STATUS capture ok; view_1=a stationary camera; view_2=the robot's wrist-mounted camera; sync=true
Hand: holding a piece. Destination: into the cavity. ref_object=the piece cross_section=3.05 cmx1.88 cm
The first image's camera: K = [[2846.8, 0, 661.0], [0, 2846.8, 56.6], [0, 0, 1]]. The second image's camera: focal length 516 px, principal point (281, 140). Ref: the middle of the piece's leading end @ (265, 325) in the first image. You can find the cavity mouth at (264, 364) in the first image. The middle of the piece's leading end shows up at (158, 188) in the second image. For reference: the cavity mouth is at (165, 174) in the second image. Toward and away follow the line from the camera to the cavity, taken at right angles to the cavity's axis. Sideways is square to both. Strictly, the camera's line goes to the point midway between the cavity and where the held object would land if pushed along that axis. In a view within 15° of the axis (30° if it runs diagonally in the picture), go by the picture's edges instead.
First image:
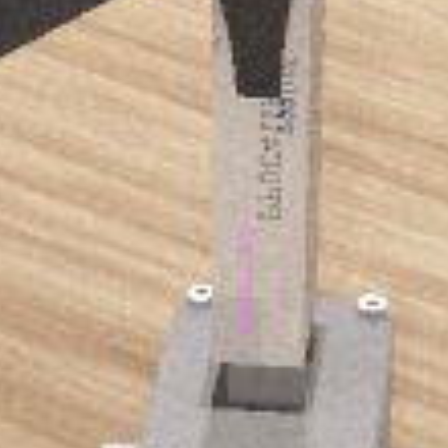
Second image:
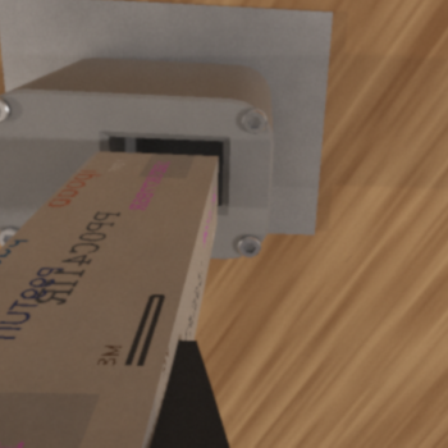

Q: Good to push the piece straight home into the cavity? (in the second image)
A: Yes. It's lined up and straight, so push it straight in.

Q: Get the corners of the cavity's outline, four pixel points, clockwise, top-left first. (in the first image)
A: (228, 322), (318, 327), (303, 408), (208, 402)

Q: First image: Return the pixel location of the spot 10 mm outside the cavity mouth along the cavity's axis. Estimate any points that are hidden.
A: (265, 324)

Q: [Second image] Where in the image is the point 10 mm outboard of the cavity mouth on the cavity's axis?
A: (158, 188)

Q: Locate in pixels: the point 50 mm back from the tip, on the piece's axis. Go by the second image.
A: (98, 304)

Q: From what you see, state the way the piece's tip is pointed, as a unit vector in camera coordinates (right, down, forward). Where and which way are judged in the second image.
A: [-0.03, -0.30, 0.95]

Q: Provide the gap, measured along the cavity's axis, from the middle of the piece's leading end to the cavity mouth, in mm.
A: 9.7 mm

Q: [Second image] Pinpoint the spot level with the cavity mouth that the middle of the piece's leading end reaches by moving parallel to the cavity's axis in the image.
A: (165, 174)

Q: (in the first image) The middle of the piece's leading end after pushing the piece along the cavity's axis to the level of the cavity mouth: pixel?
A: (265, 364)
